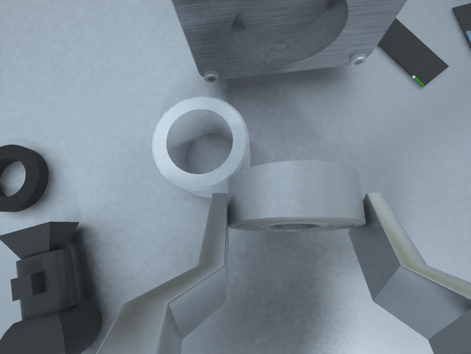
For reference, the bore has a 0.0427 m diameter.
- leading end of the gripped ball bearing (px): (291, 181)
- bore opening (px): (287, 32)
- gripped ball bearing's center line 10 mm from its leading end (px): (292, 211)
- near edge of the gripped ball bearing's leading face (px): (286, 161)
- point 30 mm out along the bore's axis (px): (297, 107)
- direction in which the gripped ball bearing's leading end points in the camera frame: [0.00, -0.96, 0.29]
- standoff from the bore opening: 55.7 mm
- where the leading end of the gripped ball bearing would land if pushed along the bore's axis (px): (273, 34)
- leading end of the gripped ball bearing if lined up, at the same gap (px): (306, 180)
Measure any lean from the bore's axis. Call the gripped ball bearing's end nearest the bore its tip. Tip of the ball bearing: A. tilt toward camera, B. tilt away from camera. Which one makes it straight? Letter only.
A
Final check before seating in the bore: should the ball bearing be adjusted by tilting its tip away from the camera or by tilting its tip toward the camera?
It should be adjusted by tilting its tip 7° toward the camera.
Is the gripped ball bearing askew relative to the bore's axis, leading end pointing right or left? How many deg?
right, 3°
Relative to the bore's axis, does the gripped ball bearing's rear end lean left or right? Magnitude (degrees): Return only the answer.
left, 3°
